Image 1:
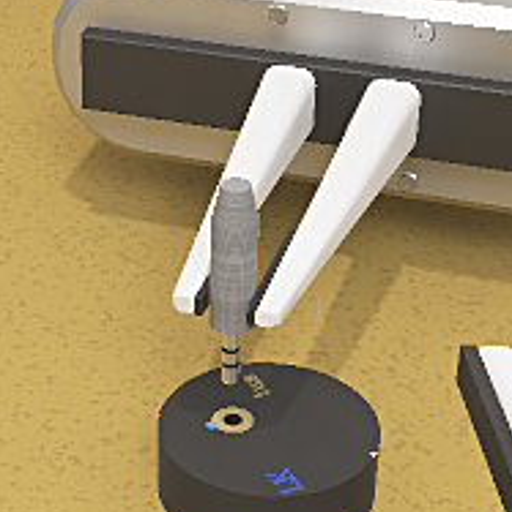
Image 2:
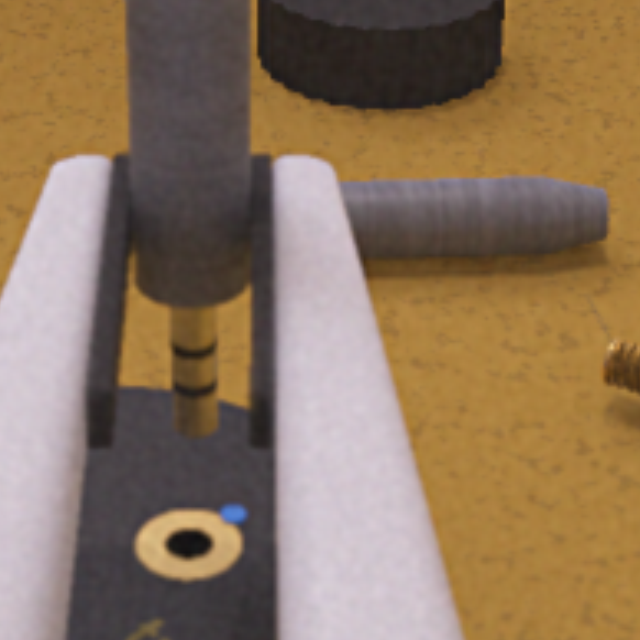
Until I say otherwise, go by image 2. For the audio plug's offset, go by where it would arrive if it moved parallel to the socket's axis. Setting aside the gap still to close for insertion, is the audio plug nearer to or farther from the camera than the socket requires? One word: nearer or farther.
farther

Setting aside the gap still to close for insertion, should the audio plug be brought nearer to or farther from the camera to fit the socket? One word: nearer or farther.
nearer

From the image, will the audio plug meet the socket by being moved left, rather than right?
Yes

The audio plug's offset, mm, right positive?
0.6 mm

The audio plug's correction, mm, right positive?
-0.6 mm
